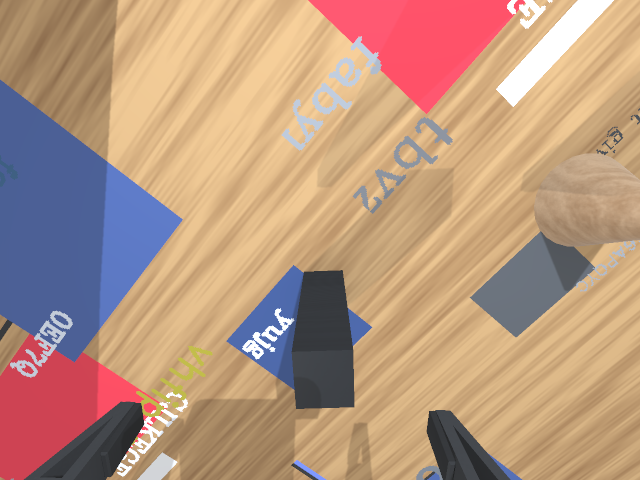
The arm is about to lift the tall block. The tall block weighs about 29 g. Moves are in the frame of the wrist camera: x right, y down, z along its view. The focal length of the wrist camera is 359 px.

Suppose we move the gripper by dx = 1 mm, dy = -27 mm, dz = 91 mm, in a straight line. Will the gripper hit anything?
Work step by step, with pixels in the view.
Path of the gripper's tip: (285, 416) to (303, 288)
Height above the table: 85 mm to -11 mm
After 85 mm, a finger hits the table at (383, 304).
Answer: Yes.
